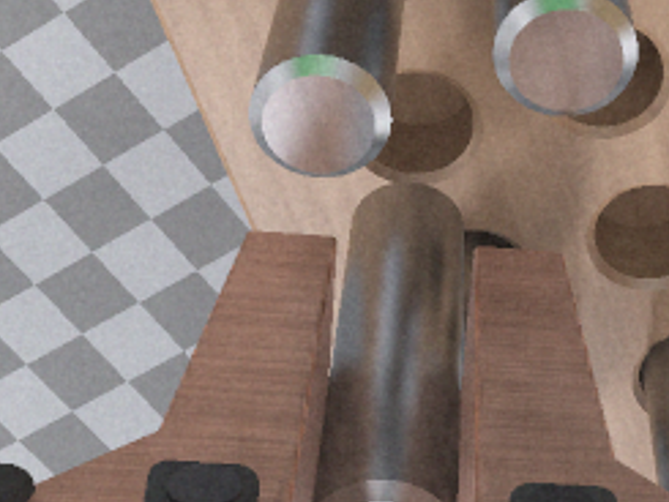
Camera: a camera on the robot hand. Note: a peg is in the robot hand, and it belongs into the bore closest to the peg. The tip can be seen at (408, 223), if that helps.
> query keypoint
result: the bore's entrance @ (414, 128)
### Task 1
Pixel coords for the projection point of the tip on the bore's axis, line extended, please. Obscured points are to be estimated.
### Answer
(410, 173)
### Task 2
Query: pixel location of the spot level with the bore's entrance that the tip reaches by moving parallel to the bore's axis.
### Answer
(412, 176)
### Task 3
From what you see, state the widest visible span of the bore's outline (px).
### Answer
119
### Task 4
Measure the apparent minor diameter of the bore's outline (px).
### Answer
101
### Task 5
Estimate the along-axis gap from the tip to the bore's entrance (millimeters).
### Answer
9.3
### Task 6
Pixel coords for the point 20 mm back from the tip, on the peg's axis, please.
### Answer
(398, 341)
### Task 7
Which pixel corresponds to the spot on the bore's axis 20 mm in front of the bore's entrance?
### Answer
(405, 231)
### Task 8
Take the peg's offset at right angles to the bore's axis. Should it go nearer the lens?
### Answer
Yes
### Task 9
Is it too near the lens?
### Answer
No
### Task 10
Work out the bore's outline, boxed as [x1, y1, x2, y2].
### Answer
[355, 76, 473, 178]
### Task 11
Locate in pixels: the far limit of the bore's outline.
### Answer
(410, 178)
